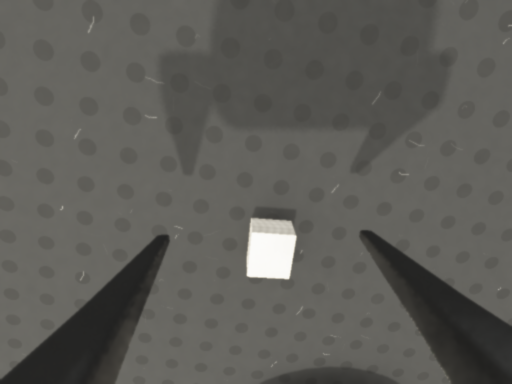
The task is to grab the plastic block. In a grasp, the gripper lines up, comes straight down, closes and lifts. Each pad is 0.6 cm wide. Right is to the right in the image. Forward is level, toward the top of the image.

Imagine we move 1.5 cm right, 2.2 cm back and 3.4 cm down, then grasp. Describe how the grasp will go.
It's held firmly, and lifts cleanly.

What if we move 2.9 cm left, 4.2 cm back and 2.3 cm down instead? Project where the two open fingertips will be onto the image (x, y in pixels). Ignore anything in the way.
[137, 280] and [291, 276]

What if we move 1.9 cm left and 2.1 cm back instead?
[136, 275] and [318, 270]

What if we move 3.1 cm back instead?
[175, 289] and [352, 284]

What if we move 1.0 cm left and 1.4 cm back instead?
[153, 263] and [337, 259]

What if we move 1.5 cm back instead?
[172, 264] and [355, 259]

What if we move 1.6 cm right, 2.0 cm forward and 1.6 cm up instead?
[194, 215] and [415, 211]

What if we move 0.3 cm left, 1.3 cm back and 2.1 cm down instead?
[174, 239] and [338, 235]
